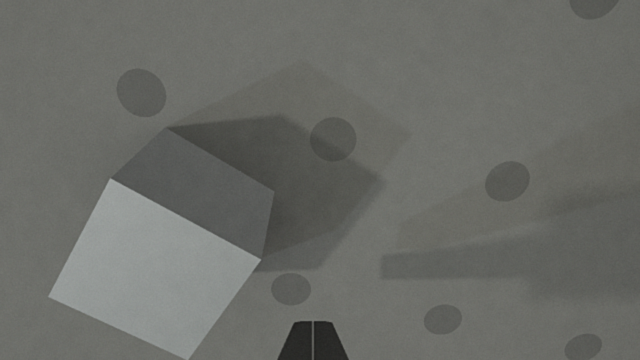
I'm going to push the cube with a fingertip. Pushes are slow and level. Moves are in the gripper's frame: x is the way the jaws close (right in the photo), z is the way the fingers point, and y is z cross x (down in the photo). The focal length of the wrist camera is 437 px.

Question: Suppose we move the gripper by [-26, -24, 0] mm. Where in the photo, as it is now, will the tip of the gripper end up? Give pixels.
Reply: [210, 259]

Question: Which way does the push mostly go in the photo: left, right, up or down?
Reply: left

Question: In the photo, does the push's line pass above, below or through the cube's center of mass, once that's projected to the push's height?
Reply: Above it

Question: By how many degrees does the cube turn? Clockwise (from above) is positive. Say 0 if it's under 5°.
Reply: -17
